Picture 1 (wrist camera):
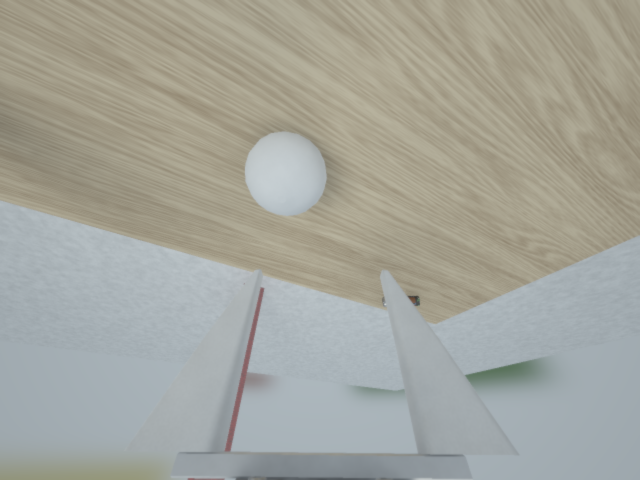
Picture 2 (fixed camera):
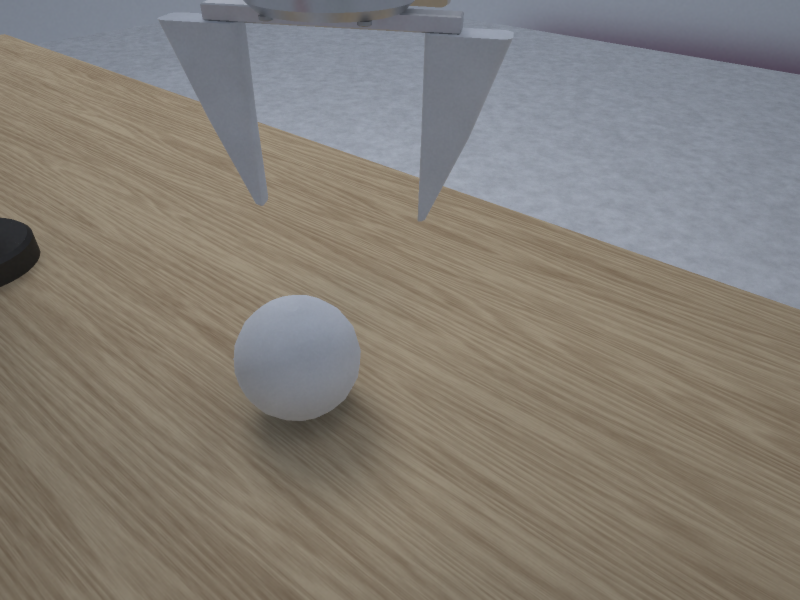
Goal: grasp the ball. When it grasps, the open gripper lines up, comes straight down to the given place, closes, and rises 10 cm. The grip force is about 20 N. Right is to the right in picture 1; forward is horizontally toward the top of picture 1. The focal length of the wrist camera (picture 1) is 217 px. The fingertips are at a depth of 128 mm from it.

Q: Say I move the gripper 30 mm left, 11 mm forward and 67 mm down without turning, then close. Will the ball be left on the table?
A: Yes.

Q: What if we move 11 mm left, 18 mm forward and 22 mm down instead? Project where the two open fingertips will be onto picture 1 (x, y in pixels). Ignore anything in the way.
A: (244, 224) and (361, 225)

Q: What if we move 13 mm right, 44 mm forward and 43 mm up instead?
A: (250, 306) and (481, 308)
